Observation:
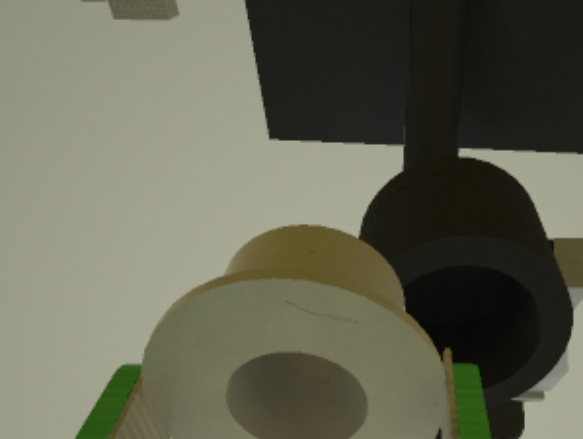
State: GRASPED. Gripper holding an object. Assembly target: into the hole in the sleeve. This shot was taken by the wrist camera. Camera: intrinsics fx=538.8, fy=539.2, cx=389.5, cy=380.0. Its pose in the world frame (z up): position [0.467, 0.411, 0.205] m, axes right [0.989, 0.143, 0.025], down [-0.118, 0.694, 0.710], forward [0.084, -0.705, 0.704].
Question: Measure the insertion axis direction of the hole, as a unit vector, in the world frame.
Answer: [0.16, -0.99, 0.02]

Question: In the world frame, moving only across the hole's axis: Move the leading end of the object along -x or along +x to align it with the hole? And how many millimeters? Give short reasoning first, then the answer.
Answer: Move right ≈ 24.3 mm, along [0.99, 0.16, 0.04]
Move to the far side ≈ 12.3 mm, along [-0.04, 0.02, 1.00]
x: 24.3 × 0.99 + 12.3 × -0.04 = 23.6 mm
Answer: +x, 23.6 mm

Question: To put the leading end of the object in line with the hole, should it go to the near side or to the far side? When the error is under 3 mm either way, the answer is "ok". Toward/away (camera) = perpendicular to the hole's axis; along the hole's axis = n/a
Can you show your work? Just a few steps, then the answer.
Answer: Leading end at [314, 308], hole at [459, 336]
Gap along the axis ≈ 9.2 mm
Pushed straight in, it lands at [320, 275]
Its miss has a component of 57.9 px to the near side
Scale that way ≈ 4.71 px/mm
Offset = 57.9 / 4.71 = 12.3 mm
Answer: far side

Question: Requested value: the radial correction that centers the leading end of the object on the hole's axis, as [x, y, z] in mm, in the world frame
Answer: [23.5, 4.1, 13.1]

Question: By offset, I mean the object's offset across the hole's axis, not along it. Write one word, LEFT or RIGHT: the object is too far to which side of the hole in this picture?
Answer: LEFT

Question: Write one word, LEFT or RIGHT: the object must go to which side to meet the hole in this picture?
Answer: RIGHT

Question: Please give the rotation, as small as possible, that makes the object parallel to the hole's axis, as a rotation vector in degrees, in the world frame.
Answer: [-1, 0, 1]

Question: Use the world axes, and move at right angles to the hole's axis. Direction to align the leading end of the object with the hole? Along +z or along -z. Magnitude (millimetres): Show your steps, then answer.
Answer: Move right ≈ 24.3 mm, along [0.99, 0.16, 0.04]
Move to the far side ≈ 12.3 mm, along [-0.04, 0.02, 1.00]
z: 24.3 × 0.04 + 12.3 × 1.0 = 13.3 mm
Answer: +z, 13.3 mm

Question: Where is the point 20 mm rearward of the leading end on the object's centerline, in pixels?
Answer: [298, 402]

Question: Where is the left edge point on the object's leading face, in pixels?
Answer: [223, 307]

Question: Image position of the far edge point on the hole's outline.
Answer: [452, 393]

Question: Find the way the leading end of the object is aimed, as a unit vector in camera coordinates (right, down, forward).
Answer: [0.00, -0.70, 0.72]
